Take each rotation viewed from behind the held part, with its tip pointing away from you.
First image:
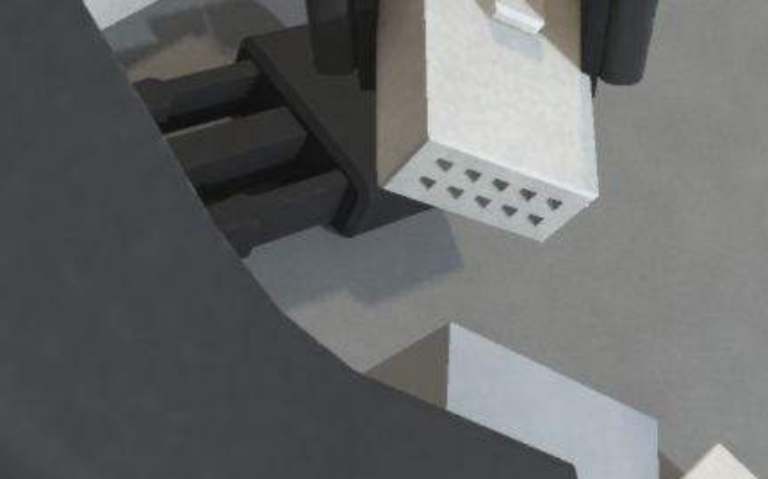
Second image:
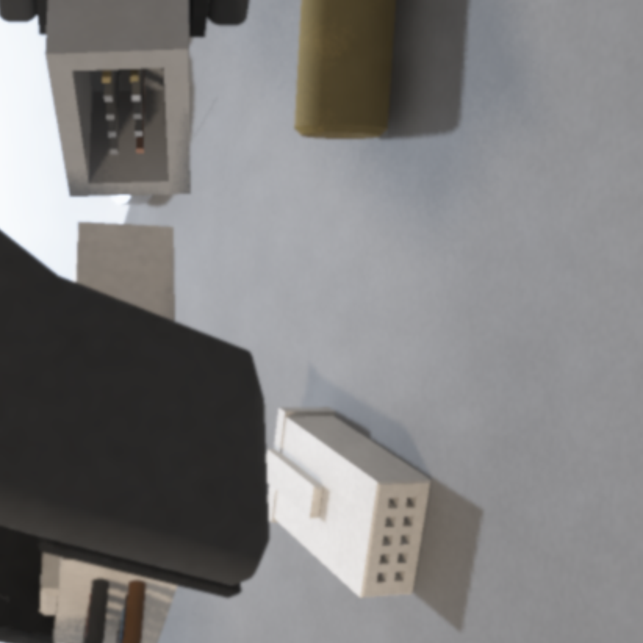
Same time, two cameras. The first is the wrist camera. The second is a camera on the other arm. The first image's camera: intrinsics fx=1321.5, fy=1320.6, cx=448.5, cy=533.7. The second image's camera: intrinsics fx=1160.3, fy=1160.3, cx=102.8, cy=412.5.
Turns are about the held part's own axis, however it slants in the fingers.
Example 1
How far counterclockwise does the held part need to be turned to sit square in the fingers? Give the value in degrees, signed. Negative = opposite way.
-32
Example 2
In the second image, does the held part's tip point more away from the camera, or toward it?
Away
